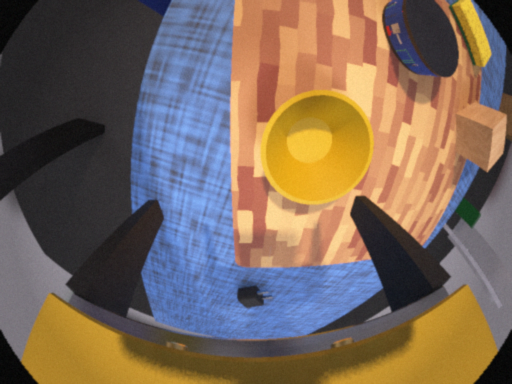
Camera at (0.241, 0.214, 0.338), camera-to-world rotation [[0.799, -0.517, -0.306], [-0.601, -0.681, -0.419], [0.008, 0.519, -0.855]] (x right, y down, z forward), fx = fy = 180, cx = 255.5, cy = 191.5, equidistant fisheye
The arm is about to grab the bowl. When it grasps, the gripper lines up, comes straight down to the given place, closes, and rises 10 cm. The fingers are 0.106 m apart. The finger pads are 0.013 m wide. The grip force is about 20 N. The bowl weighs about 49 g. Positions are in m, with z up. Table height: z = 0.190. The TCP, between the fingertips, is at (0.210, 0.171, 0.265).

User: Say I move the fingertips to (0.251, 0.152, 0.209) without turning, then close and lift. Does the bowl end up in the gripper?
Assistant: Yes.

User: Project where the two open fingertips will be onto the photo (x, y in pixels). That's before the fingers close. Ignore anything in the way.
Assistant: (244, 154) and (368, 157)

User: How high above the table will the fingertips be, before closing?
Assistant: 0.019 m
